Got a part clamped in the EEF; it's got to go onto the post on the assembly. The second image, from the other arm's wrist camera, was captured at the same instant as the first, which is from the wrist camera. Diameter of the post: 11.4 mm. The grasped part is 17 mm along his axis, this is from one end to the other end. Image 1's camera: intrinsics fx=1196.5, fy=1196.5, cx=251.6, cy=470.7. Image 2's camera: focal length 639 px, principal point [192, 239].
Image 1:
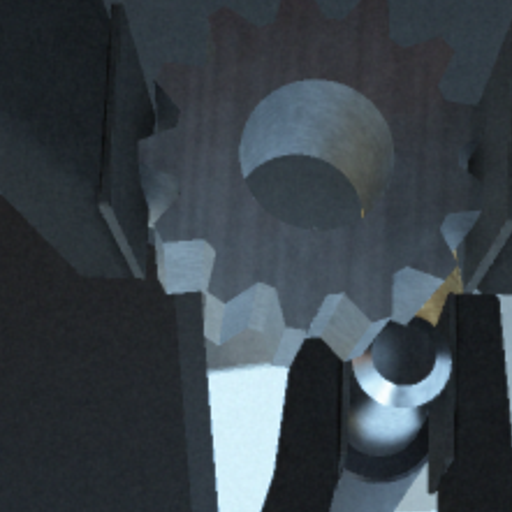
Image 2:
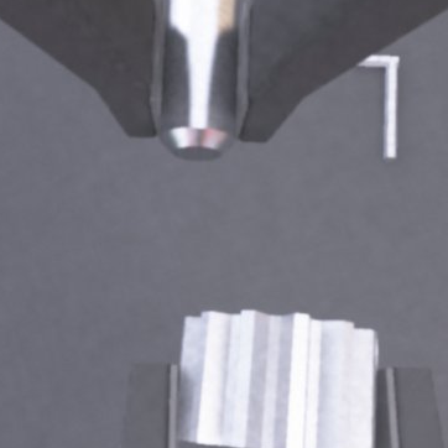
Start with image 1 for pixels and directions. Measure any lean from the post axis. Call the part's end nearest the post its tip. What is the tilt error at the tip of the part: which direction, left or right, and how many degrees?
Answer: Left, 5°
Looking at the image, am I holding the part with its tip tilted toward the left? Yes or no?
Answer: Yes
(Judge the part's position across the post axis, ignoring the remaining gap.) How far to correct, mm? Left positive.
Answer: -14.0 mm
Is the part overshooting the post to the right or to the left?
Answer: left
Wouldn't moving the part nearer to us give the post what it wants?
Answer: Yes
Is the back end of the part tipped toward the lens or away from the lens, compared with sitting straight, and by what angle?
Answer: Toward the lens, 6°
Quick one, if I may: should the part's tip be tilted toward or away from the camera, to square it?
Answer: Toward
